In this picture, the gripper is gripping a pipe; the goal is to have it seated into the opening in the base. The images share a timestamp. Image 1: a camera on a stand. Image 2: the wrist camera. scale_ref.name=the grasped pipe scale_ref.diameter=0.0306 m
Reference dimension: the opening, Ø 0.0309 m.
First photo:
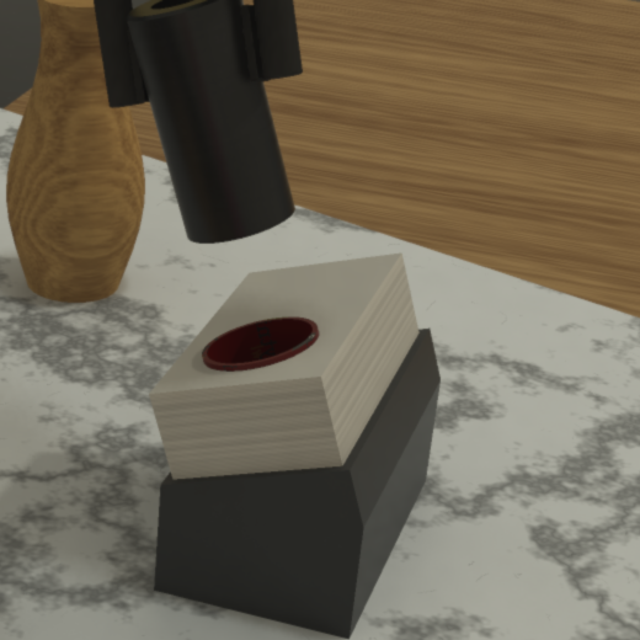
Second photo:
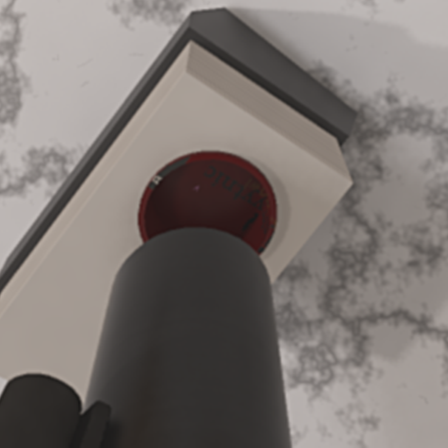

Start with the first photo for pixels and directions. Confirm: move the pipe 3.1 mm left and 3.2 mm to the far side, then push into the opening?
Yes. It's already straight, so go ahead.
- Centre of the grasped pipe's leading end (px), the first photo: (240, 222)
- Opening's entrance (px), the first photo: (259, 340)
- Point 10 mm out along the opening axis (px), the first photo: (251, 308)
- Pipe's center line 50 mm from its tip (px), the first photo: (193, 44)
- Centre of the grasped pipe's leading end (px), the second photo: (192, 299)
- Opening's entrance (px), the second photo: (208, 217)
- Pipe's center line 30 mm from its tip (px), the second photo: (185, 431)
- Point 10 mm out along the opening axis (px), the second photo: (207, 240)
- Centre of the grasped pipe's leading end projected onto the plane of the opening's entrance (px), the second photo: (199, 203)
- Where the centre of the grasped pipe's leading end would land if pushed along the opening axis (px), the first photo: (270, 341)
